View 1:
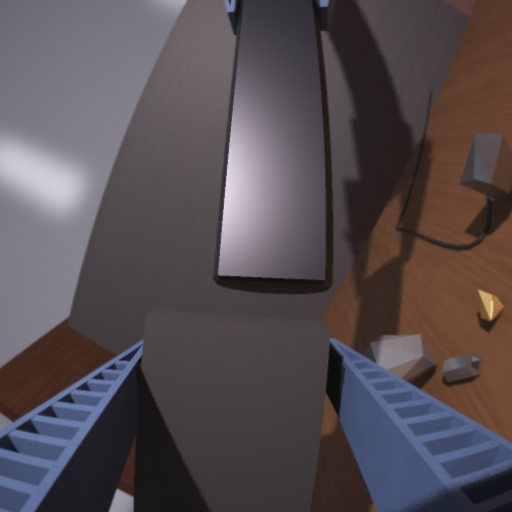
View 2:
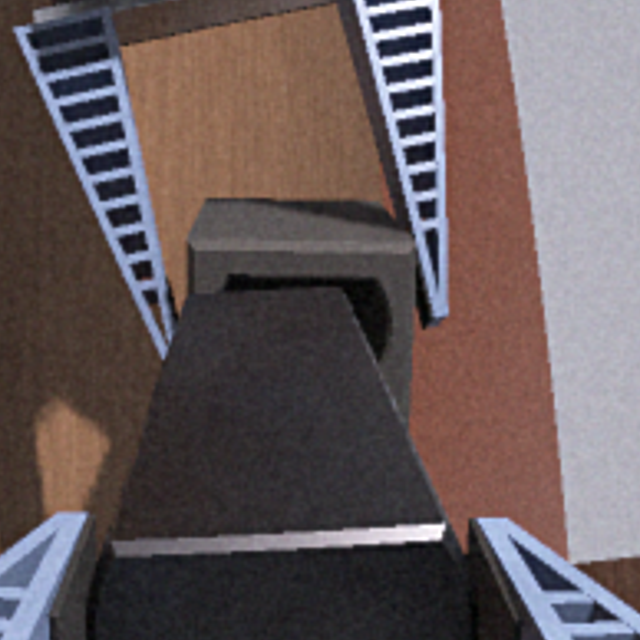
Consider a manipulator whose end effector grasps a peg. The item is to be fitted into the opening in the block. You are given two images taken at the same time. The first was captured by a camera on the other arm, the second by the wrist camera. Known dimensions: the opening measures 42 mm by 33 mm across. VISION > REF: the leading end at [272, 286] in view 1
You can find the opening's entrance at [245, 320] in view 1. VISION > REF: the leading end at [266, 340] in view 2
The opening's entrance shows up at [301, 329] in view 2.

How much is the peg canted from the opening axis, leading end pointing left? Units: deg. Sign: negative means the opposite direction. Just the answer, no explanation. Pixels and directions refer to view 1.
-1

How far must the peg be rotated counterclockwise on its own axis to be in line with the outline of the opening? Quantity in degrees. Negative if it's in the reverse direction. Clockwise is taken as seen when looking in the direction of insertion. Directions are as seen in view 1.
-4

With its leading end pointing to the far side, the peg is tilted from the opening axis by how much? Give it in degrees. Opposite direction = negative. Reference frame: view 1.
1

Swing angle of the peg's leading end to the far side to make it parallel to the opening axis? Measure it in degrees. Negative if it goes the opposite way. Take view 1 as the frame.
-1

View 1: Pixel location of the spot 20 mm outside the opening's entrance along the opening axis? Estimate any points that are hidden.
[250, 263]

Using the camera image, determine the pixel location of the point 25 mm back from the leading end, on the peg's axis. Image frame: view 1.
[275, 218]

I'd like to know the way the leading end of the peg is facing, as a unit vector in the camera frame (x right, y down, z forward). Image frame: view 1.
[-0.07, 0.98, -0.19]

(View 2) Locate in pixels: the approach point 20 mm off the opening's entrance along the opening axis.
[304, 348]

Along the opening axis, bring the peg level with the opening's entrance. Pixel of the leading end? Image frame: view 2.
[266, 328]

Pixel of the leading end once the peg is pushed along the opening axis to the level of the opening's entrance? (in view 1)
[269, 321]

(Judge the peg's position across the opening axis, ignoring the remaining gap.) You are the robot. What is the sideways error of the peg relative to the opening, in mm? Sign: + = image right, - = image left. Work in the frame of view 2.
-8.4 mm

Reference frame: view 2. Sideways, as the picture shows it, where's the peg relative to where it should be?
Too far left
